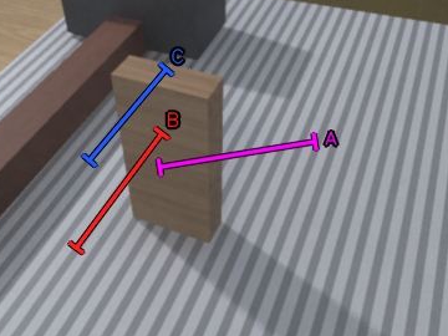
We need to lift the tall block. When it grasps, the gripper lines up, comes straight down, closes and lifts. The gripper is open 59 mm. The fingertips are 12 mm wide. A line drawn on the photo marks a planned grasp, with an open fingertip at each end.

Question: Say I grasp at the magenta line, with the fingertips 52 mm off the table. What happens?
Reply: A finger catches its edge, and pushes it aside.
